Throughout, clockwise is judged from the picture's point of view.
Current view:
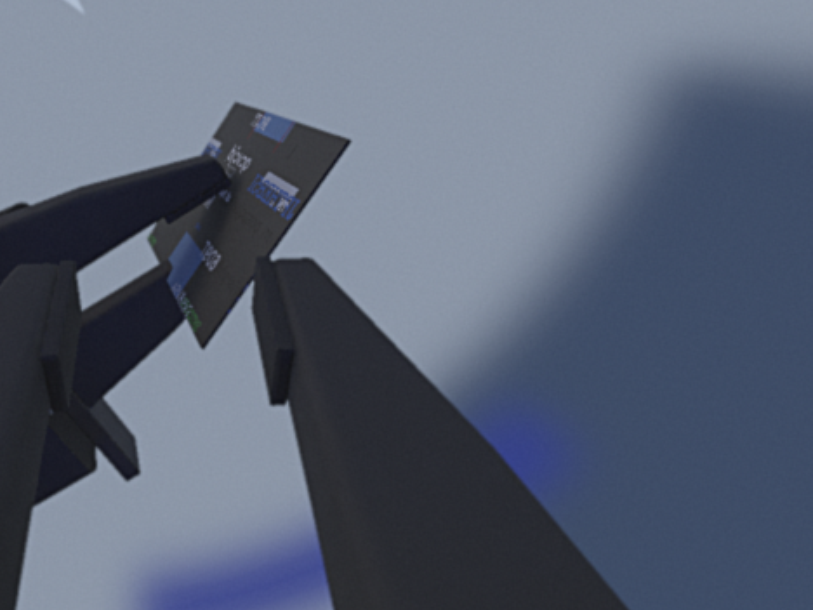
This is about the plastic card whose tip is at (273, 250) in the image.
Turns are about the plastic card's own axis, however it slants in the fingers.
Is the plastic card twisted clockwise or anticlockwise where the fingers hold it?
Anticlockwise

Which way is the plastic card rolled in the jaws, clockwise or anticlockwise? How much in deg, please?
25 deg anticlockwise
